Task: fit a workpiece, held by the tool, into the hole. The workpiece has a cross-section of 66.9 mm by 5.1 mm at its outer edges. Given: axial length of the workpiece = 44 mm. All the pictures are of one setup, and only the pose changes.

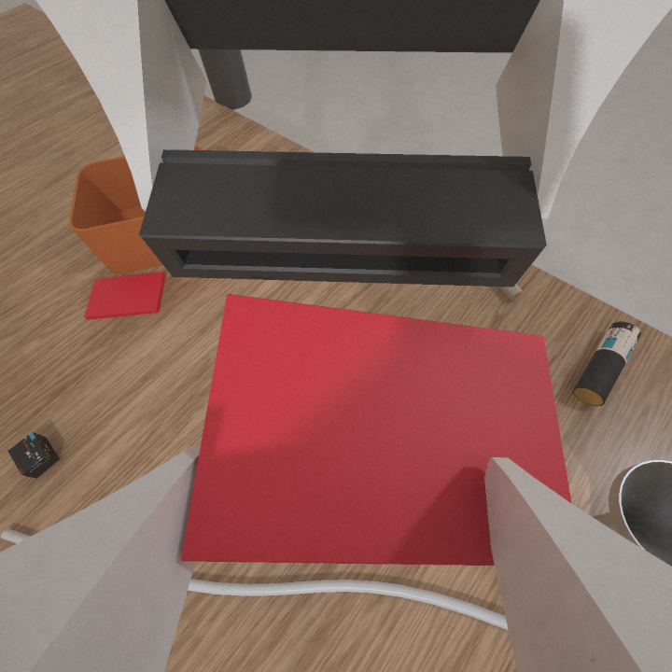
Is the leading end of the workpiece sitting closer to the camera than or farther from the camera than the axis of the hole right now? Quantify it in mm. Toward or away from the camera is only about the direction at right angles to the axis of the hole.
farther, 5.5 mm
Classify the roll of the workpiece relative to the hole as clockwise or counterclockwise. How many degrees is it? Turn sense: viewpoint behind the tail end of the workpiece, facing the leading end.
clockwise, 13°
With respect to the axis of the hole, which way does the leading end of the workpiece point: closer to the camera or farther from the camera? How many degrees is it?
0°

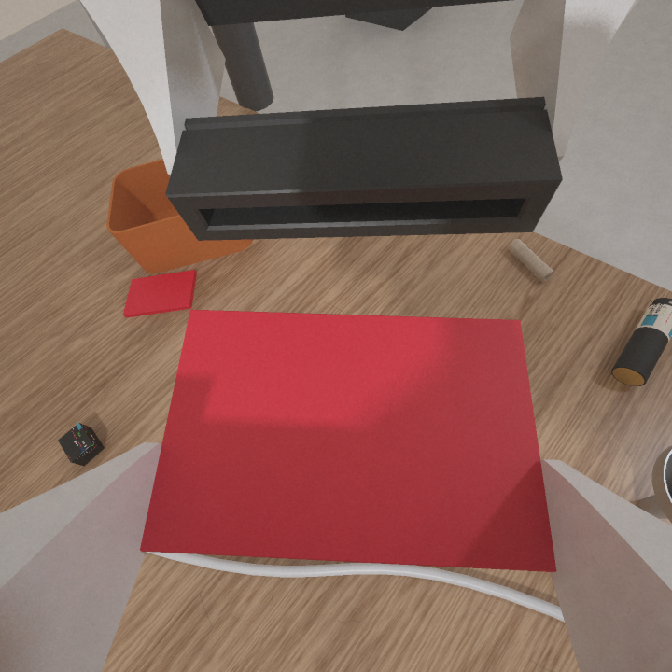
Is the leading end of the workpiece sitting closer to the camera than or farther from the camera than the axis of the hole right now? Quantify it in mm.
farther, 7.2 mm
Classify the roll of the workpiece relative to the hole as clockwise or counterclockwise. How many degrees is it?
clockwise, 5°
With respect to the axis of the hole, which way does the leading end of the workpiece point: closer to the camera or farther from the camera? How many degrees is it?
0°

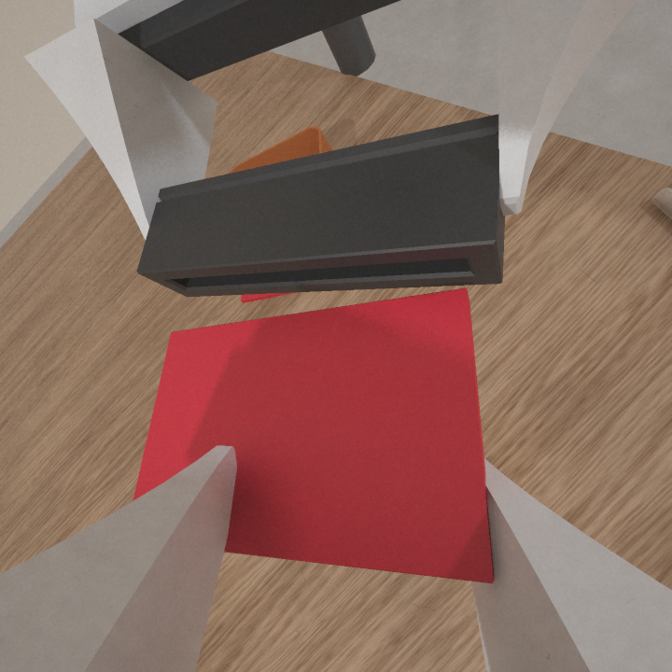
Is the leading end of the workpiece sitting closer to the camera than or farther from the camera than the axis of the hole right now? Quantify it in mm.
farther, 3.9 mm
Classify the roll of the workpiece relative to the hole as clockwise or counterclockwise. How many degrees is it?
clockwise, 2°
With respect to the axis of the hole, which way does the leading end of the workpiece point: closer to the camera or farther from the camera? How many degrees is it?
farther, 9°

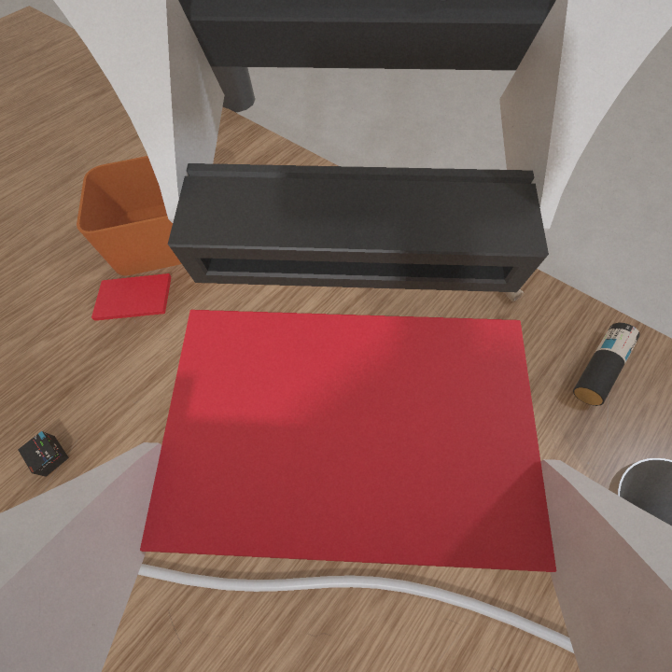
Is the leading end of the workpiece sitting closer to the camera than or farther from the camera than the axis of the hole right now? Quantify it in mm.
0.0 mm
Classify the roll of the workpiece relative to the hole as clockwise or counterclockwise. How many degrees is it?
0°
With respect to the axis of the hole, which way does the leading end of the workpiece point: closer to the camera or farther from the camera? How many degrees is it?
0°

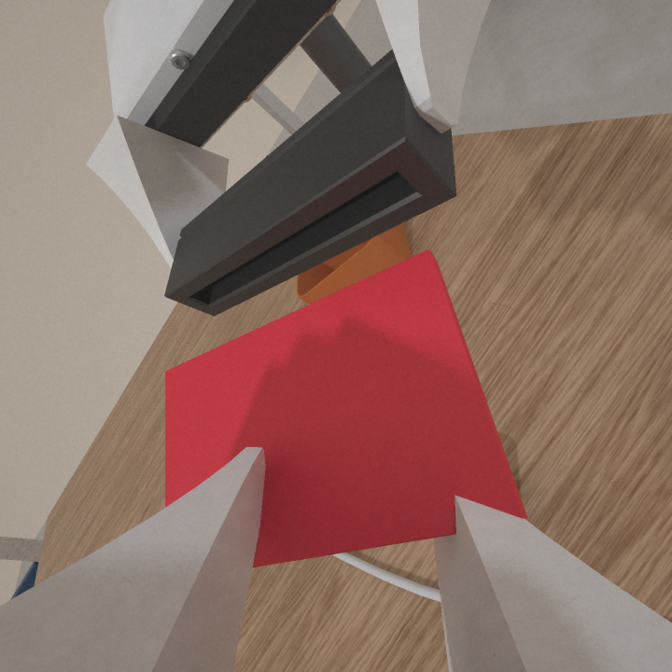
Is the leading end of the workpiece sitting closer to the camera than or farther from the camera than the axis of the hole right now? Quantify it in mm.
farther, 2.5 mm
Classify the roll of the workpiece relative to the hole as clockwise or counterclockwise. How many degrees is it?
clockwise, 13°
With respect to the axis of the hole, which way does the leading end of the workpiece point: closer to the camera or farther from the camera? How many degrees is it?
farther, 5°

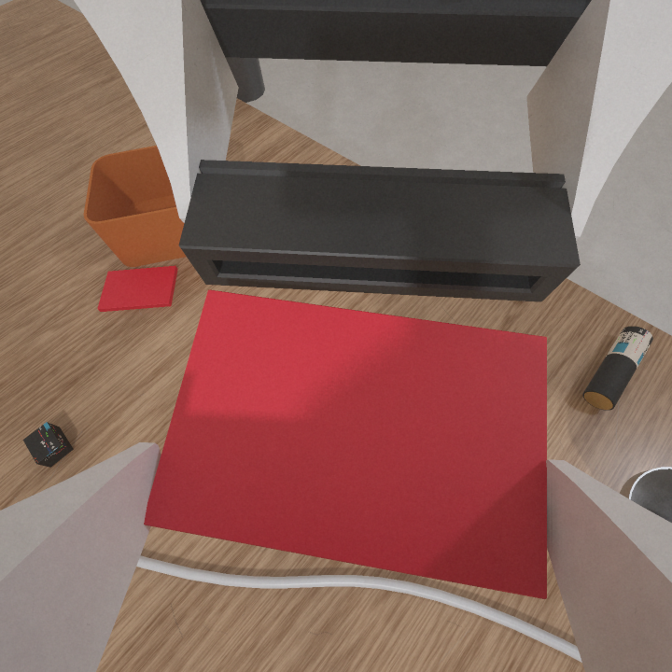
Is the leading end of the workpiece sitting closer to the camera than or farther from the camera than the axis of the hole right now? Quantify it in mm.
farther, 0.3 mm
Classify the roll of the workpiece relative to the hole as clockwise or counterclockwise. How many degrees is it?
0°
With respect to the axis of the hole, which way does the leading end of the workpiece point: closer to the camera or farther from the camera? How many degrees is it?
closer, 3°

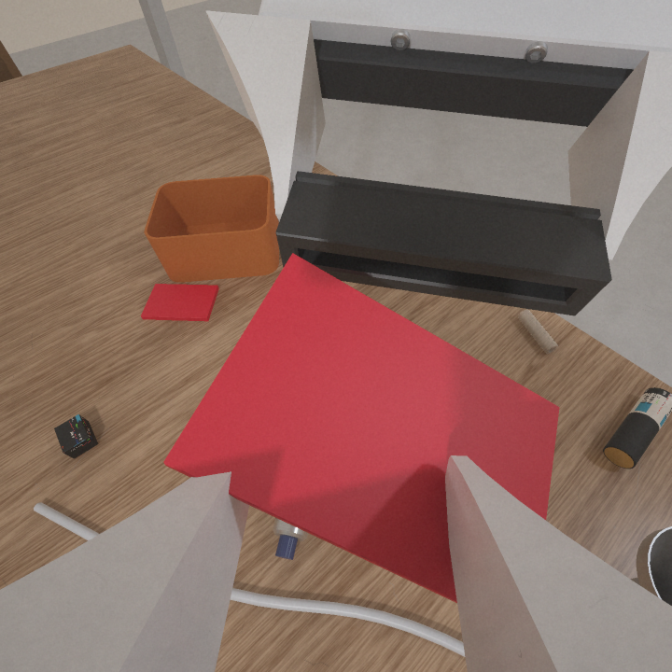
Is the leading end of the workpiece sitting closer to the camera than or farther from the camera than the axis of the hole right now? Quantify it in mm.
closer, 3.8 mm
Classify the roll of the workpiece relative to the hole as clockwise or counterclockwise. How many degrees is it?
clockwise, 20°
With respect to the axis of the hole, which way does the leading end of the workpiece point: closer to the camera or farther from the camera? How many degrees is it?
farther, 4°

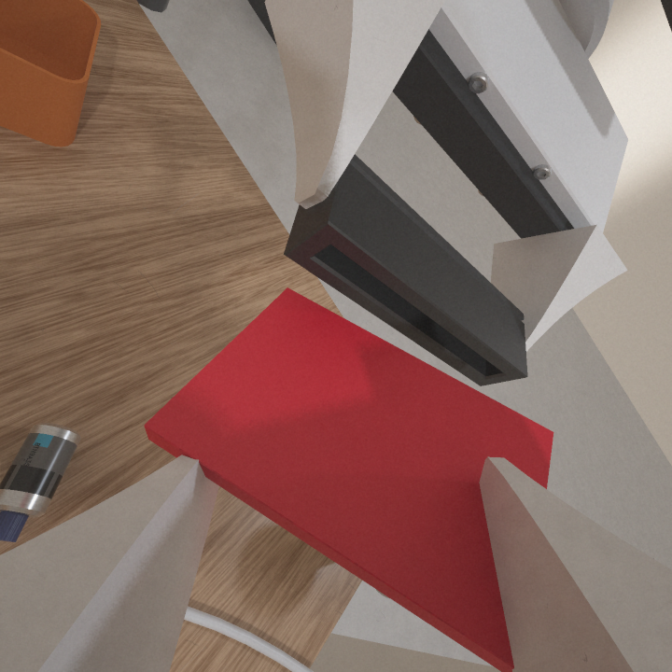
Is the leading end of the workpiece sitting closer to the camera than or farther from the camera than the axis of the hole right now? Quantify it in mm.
closer, 4.0 mm
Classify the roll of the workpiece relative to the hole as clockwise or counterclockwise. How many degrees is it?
counterclockwise, 33°
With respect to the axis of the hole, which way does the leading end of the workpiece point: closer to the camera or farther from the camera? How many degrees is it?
farther, 19°
